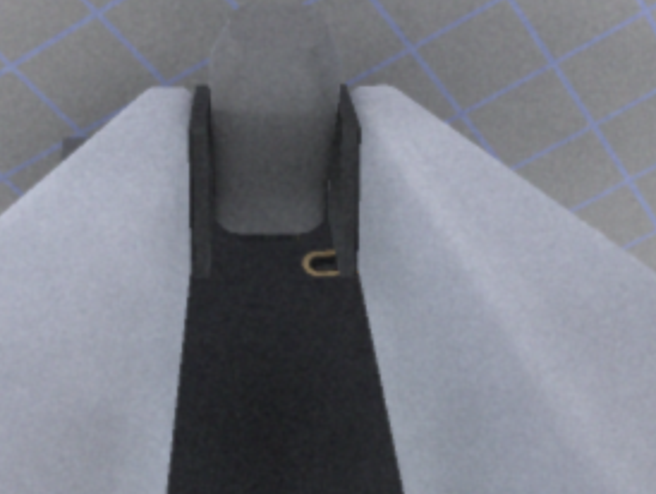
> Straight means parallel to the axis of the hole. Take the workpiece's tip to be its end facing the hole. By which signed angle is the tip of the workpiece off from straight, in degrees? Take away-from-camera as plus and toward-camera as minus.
+14°
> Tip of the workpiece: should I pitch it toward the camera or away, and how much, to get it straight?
Toward, 14°
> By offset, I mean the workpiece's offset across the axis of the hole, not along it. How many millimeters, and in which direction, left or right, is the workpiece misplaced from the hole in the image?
9.7 mm, left
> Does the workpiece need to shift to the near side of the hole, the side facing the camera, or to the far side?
far
